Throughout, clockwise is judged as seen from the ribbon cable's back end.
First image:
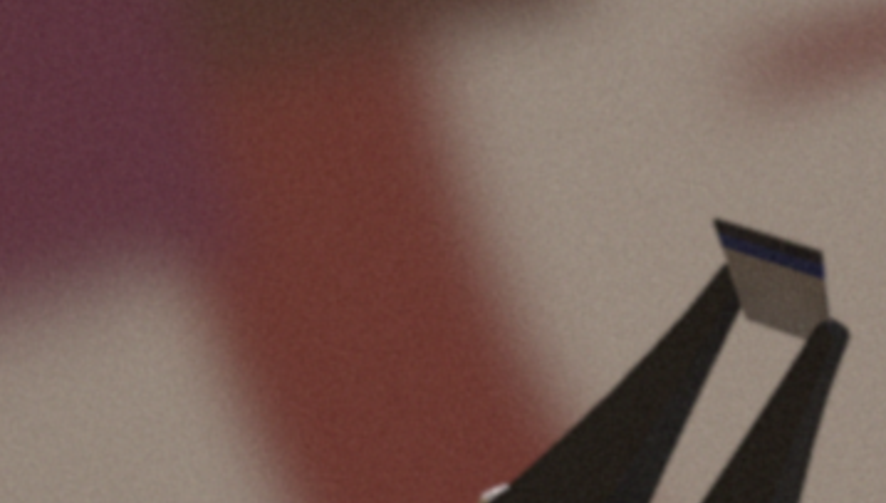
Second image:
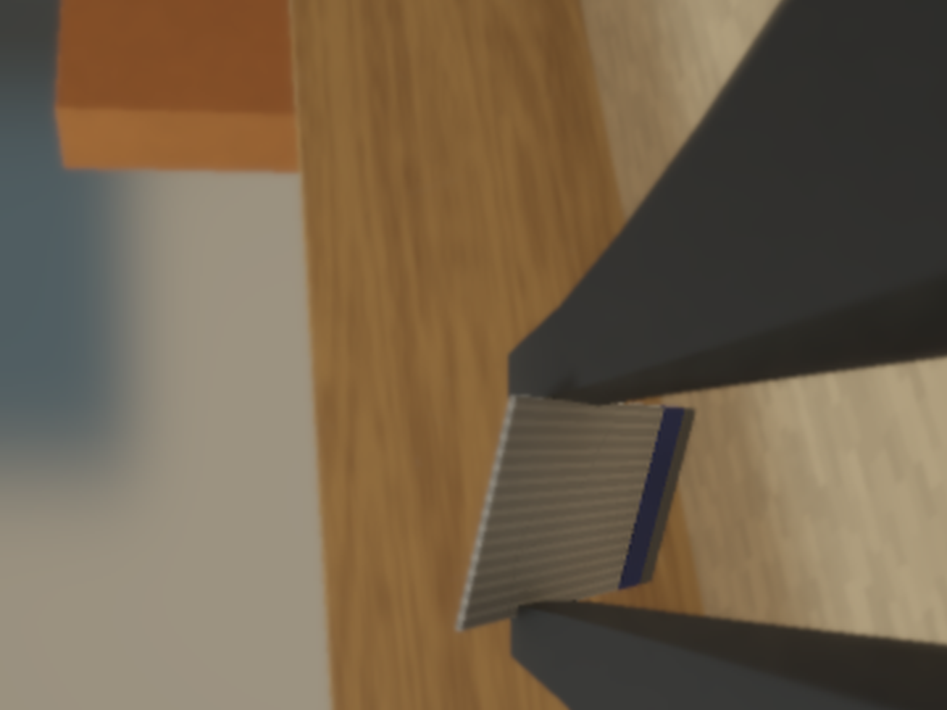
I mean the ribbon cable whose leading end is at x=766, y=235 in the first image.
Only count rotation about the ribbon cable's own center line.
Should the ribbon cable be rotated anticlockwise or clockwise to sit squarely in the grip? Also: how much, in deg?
anticlockwise, 16°
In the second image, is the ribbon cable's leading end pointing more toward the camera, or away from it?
away
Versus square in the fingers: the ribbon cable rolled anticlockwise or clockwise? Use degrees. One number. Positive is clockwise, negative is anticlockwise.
16
